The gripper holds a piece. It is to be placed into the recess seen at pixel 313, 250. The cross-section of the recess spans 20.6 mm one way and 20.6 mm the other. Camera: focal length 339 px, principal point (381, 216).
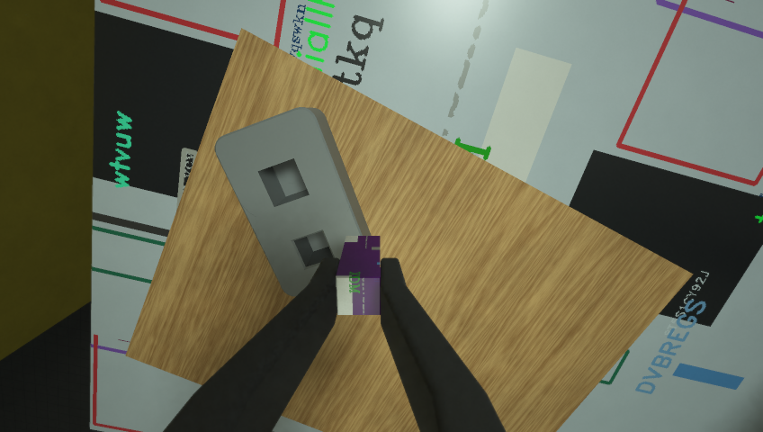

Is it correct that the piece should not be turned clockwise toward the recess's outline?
Yes

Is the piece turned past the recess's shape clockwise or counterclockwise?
clockwise

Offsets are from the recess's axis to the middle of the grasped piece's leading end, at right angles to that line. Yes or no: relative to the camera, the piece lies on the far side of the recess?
No

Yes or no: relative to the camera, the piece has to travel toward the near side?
No

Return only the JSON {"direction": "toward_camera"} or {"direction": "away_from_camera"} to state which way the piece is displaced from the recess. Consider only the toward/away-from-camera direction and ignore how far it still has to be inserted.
{"direction": "toward_camera"}

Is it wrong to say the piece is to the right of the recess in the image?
No

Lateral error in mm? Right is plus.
29 mm
